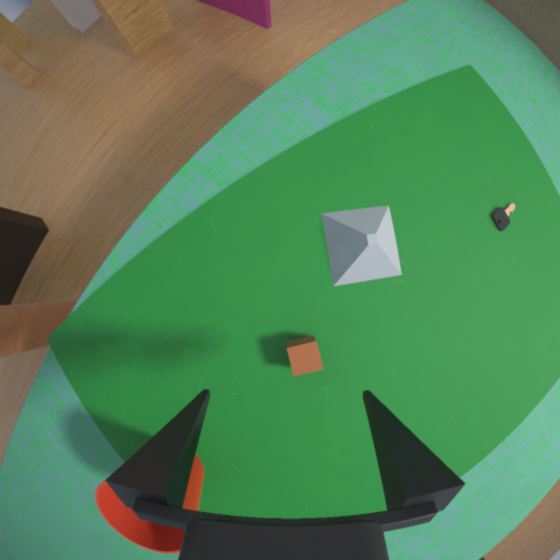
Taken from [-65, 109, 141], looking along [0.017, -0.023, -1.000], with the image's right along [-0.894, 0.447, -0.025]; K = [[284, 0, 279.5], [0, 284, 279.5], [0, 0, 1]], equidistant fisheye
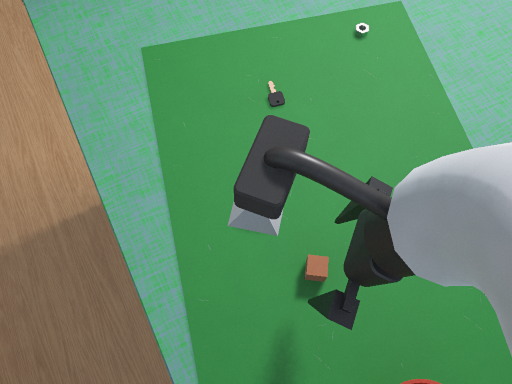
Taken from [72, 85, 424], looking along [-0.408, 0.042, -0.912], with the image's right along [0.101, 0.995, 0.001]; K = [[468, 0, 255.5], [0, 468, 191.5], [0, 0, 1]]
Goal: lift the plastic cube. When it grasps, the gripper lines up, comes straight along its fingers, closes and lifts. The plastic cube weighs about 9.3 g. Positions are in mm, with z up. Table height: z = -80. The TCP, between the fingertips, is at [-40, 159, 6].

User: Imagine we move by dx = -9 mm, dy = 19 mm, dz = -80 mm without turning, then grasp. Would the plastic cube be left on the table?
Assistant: Yes
